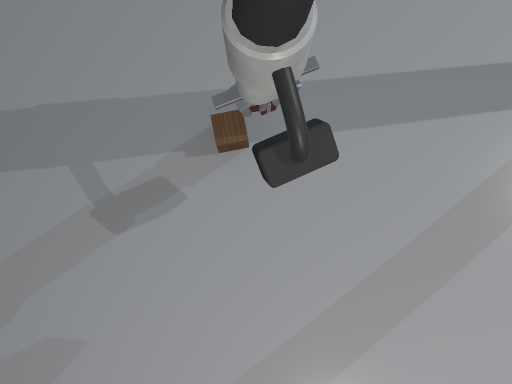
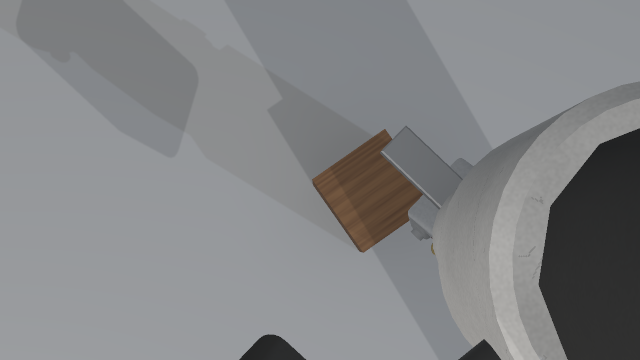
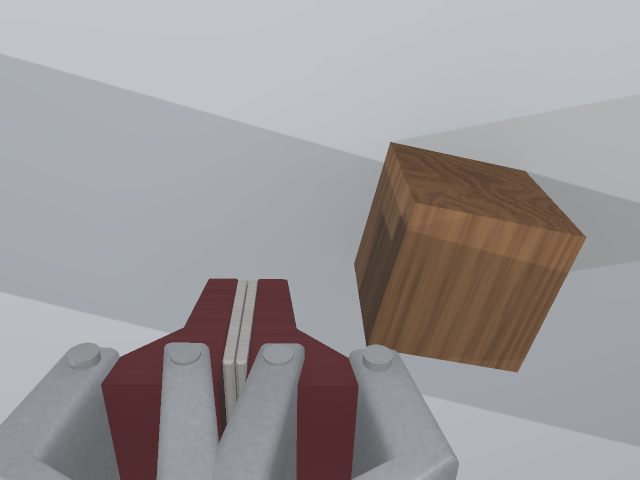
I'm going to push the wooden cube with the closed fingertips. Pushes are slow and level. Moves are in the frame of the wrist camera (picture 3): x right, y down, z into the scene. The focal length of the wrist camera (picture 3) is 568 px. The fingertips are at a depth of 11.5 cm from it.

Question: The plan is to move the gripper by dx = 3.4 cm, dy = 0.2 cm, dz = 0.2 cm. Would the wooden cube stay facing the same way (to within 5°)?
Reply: No.
